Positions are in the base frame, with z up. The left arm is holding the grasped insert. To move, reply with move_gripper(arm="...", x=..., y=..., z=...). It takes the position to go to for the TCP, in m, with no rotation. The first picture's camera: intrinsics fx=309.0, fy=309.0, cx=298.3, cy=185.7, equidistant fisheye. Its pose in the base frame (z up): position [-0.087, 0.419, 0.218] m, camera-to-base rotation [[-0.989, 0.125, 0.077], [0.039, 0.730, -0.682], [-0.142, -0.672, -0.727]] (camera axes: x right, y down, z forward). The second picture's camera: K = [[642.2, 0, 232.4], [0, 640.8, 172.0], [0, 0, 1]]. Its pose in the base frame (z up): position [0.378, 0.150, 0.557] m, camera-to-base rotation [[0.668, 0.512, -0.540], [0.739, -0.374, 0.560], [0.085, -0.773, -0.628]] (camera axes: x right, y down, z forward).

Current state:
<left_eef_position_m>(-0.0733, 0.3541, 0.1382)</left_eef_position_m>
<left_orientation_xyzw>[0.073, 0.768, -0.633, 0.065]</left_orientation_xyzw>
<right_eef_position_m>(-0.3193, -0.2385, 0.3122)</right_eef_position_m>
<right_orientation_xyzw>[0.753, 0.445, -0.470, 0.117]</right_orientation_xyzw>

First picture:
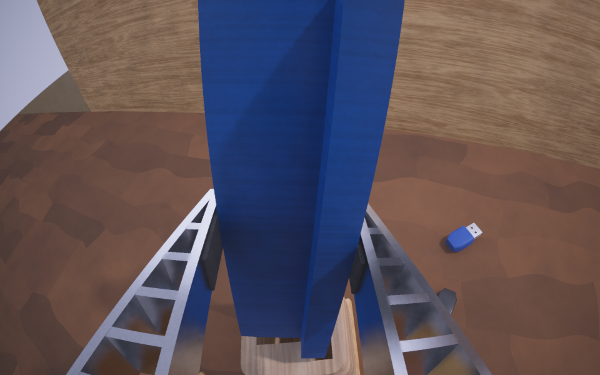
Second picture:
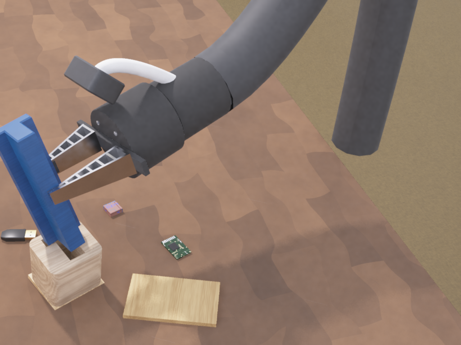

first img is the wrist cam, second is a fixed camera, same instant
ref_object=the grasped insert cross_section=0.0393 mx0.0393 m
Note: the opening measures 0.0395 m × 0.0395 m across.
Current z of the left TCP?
0.1382
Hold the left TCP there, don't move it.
move_gripper(arm="left", x=-0.0733, y=0.3541, z=0.1382)
